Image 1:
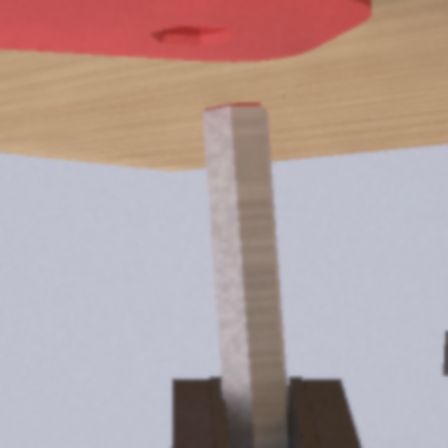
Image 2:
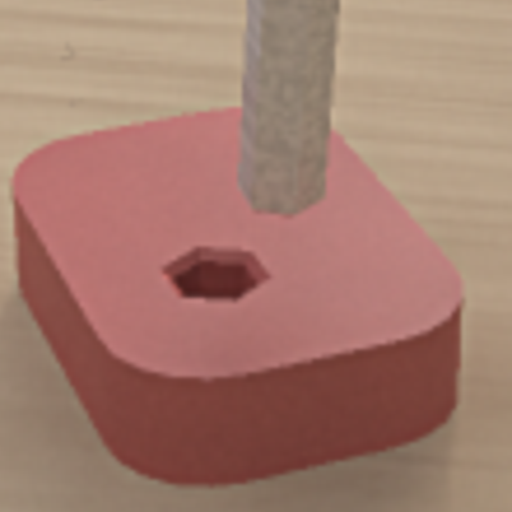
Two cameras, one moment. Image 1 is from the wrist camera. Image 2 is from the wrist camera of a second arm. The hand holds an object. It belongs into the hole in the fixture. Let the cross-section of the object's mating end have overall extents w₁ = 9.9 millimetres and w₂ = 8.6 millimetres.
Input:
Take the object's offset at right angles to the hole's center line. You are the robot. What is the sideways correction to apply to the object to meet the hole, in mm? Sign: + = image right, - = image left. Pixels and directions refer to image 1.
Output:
-6.1 mm

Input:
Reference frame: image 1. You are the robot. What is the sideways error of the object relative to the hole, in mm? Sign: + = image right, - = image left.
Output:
+6.1 mm

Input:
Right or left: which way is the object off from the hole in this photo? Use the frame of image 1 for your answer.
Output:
It's off to the right.

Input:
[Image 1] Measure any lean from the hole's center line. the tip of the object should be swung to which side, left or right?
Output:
right

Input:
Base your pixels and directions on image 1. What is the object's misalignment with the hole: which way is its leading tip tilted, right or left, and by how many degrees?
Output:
Left, 4 degrees

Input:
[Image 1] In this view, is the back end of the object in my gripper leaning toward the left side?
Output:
No

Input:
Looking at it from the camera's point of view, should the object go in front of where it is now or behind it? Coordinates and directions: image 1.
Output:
behind

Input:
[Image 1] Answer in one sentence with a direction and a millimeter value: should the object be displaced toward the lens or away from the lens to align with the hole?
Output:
It should be displaced 4.6 mm away from the lens.

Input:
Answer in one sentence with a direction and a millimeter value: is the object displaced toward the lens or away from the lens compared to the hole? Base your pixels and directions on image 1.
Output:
It is displaced 4.6 mm toward the lens.
